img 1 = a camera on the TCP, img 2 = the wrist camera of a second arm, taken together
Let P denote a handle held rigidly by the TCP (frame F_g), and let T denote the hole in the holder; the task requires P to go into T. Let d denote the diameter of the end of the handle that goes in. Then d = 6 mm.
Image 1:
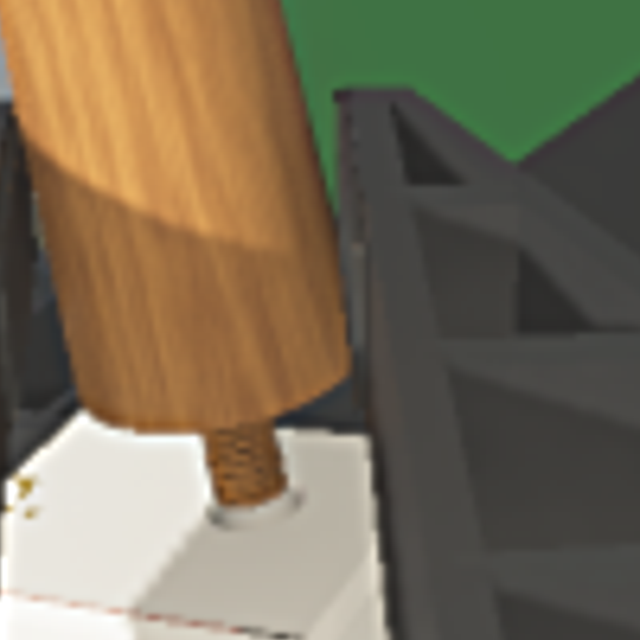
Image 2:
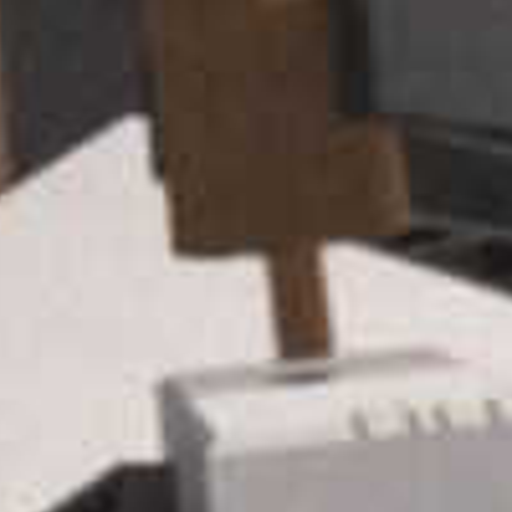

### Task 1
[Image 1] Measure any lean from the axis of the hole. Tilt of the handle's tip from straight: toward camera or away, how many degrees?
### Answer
Toward, 4°
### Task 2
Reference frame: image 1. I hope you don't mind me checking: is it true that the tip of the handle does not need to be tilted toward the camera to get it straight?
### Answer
Yes
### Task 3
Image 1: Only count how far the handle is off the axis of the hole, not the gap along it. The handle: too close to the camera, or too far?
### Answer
Too close
